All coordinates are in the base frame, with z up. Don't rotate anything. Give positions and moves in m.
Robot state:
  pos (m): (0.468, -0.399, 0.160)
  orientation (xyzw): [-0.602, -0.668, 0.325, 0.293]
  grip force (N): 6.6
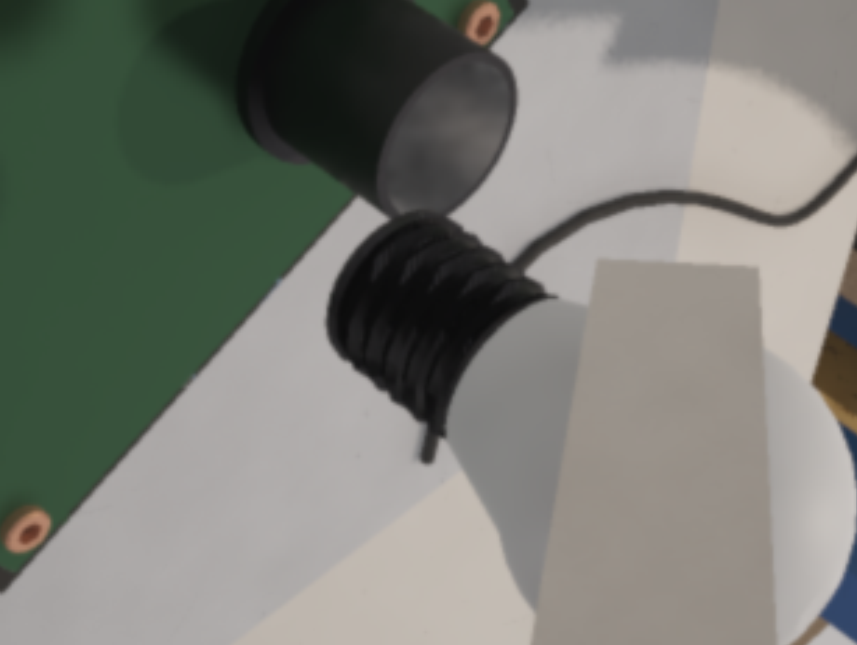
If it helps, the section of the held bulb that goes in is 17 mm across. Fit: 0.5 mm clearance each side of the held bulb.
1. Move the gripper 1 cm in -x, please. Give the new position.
(0.458, -0.399, 0.160)
